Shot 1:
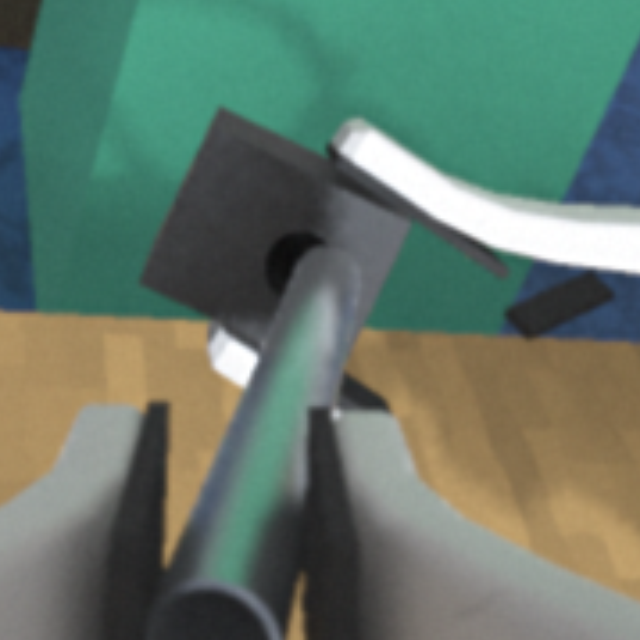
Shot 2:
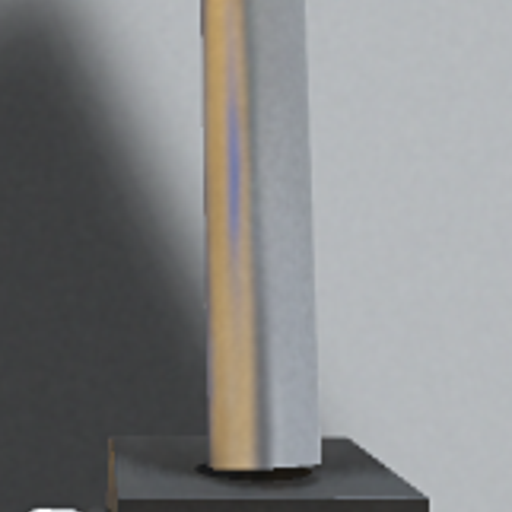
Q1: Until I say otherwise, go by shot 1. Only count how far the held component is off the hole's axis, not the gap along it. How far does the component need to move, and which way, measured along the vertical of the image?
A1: 1 mm toward the top
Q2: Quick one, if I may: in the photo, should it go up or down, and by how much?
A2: Up, 1 mm
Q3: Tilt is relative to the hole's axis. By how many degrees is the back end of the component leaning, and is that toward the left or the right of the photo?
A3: 7°, toward the left.
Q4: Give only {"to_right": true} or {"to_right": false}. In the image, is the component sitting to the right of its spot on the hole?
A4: {"to_right": true}
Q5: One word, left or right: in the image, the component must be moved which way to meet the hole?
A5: left
